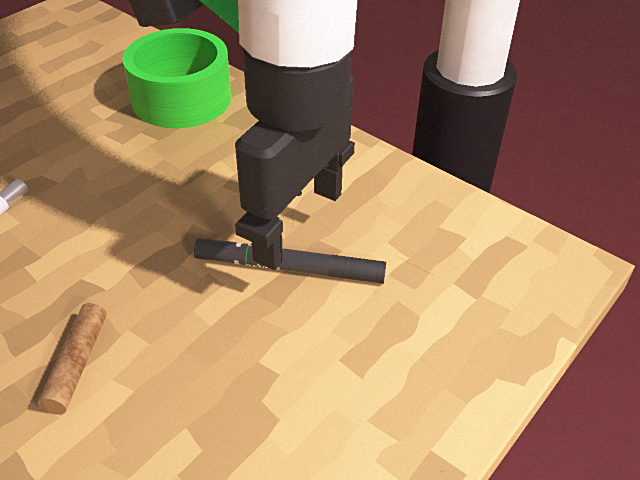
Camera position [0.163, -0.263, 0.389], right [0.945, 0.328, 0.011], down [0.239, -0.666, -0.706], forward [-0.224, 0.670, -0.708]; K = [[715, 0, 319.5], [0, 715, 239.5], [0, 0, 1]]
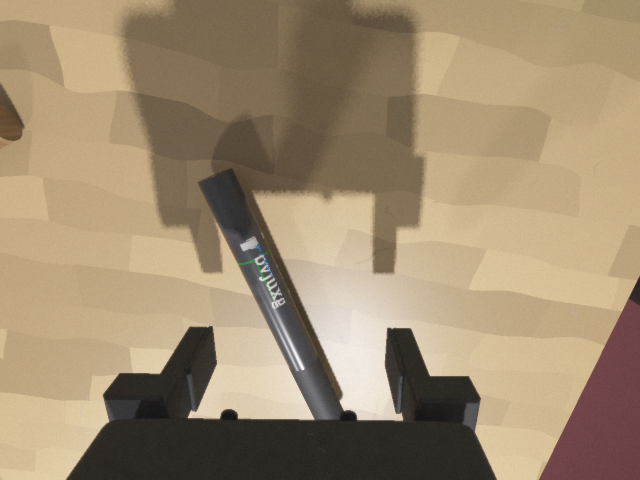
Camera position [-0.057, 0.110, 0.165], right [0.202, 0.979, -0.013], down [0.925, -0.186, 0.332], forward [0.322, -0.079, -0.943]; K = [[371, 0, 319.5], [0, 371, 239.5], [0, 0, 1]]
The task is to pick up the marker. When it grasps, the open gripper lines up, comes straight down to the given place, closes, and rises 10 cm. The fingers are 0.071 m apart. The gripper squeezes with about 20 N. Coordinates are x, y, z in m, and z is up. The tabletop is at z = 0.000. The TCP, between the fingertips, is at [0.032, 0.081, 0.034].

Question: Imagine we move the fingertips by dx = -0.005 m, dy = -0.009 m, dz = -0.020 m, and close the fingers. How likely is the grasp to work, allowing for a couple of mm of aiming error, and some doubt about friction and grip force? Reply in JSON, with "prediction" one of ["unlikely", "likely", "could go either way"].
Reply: {"prediction": "unlikely"}
